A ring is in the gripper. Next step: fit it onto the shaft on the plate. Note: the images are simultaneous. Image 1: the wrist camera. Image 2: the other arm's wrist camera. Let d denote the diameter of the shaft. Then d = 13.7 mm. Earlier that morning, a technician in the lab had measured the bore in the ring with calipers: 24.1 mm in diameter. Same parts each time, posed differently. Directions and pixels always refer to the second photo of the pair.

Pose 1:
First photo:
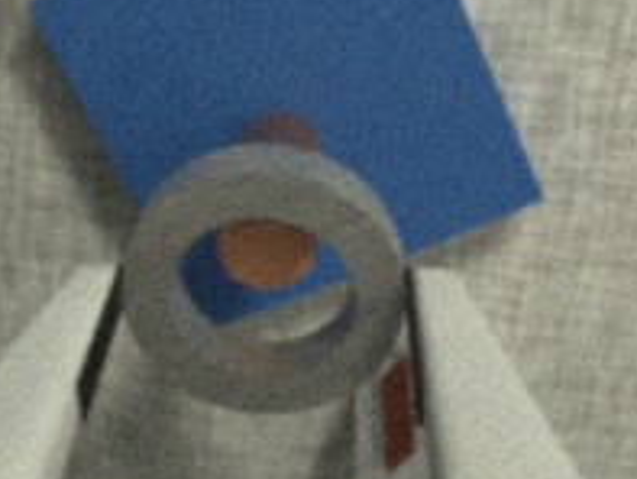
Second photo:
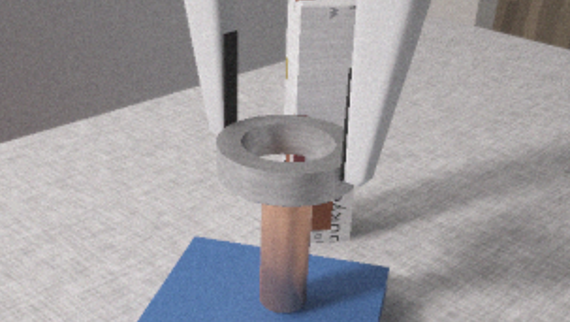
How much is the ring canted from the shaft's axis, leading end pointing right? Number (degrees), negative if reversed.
0
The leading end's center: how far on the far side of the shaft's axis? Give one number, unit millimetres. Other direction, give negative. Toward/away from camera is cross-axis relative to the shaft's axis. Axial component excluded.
0.2
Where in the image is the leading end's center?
[286, 173]
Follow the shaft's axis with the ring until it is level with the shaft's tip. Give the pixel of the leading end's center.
[286, 186]

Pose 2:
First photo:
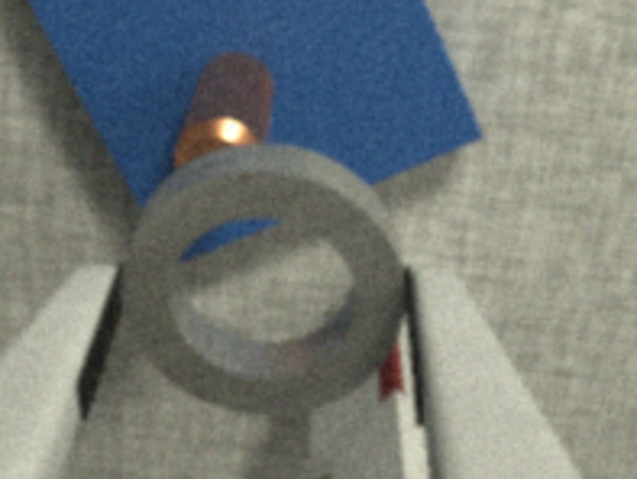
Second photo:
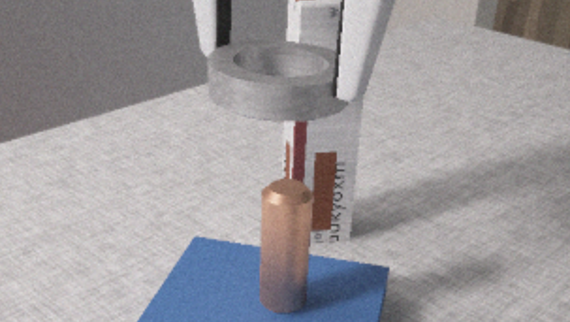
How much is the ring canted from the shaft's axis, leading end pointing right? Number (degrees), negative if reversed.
-1
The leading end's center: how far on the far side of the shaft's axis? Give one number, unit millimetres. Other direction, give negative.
9.5
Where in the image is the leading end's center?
[278, 95]
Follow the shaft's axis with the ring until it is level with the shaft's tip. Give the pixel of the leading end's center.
[276, 170]

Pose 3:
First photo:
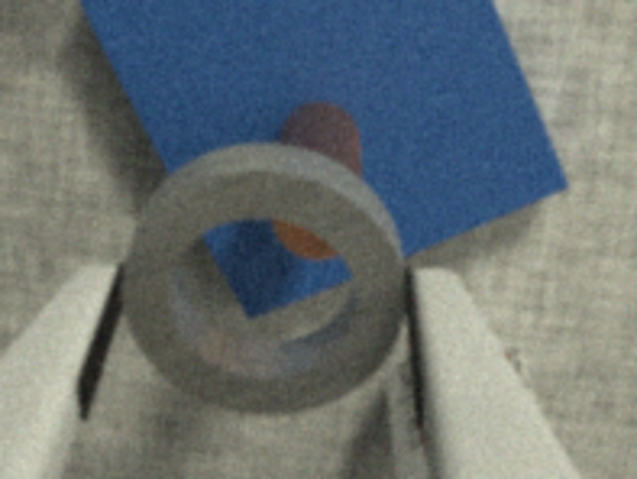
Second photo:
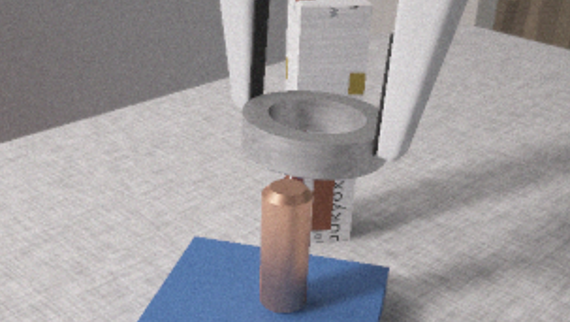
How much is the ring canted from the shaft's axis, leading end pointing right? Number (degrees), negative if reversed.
-2
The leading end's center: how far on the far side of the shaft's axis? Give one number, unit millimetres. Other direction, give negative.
-3.5
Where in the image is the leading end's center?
[313, 149]
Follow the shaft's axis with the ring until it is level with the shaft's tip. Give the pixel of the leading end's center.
[310, 194]

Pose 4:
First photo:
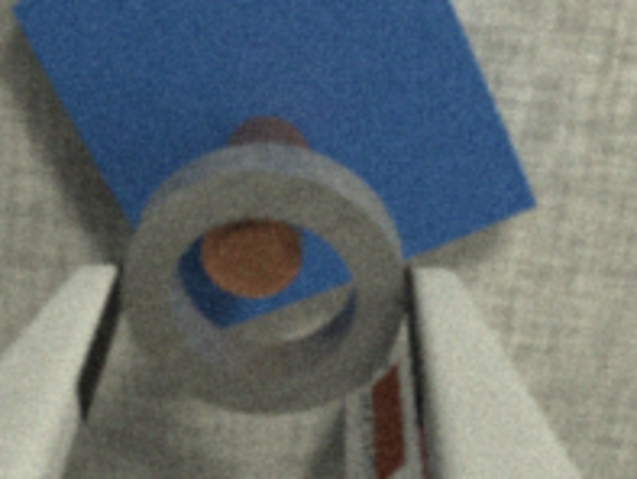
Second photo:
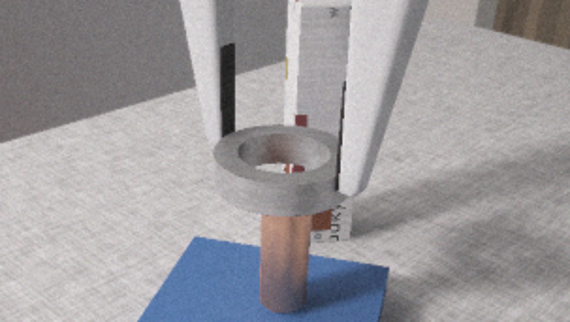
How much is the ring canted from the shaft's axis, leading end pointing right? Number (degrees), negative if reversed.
0
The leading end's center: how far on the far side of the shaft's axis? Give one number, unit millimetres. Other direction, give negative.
1.9
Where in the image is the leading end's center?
[282, 183]
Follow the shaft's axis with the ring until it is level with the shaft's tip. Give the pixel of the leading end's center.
[282, 183]

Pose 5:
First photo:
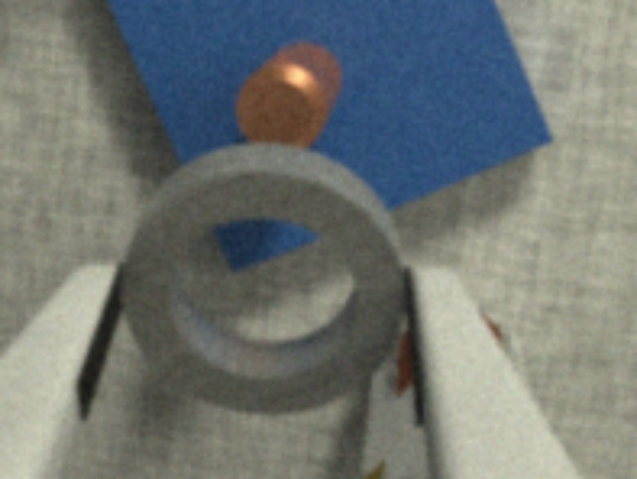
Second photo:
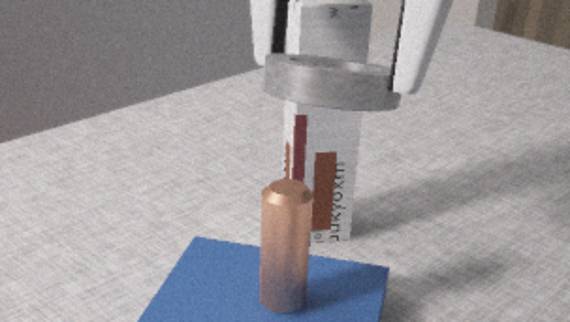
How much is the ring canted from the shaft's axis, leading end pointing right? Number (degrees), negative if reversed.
-4
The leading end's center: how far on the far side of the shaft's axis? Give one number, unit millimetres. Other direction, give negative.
15.2
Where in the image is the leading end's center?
[330, 98]
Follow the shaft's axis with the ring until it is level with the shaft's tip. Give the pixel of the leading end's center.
[325, 164]
